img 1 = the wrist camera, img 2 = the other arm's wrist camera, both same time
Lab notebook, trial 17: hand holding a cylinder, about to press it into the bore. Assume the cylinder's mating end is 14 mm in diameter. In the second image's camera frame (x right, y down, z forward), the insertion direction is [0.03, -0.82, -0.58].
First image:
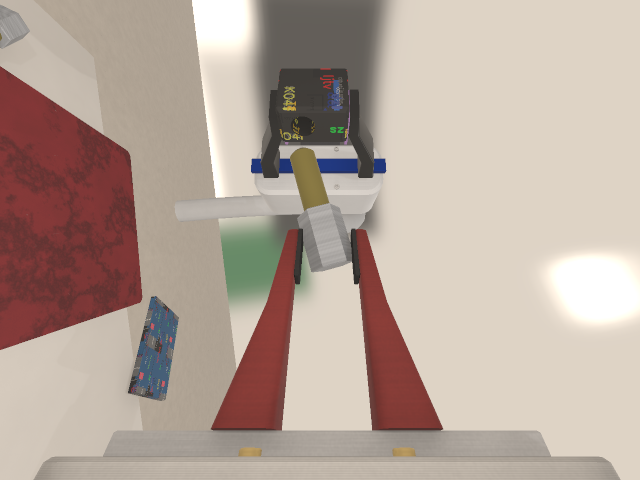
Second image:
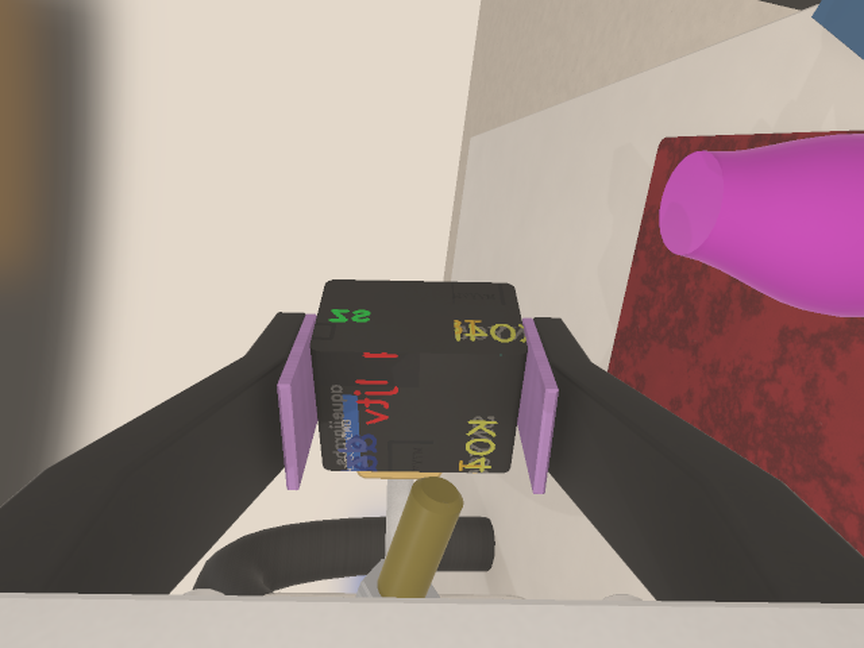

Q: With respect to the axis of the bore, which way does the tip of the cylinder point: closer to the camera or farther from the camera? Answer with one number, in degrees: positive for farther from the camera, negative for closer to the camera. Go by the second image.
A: 12
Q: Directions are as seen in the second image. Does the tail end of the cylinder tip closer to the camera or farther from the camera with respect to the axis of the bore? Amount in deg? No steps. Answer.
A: 12 degrees closer
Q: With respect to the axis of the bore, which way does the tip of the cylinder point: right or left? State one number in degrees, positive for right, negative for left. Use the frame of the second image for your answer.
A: 15
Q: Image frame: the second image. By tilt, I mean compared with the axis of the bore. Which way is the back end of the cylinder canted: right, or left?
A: It's canted left.
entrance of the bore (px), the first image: (303, 126)
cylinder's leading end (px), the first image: (301, 153)
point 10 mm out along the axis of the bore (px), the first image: (302, 139)
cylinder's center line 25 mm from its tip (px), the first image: (313, 193)
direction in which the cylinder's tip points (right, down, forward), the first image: [-0.27, -0.94, 0.22]
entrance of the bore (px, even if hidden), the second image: (442, 433)
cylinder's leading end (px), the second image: (440, 489)
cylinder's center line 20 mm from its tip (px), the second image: (417, 547)
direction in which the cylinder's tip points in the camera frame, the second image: [0.29, -0.87, -0.39]
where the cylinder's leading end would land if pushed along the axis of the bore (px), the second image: (443, 433)
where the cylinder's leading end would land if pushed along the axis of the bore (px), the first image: (302, 126)
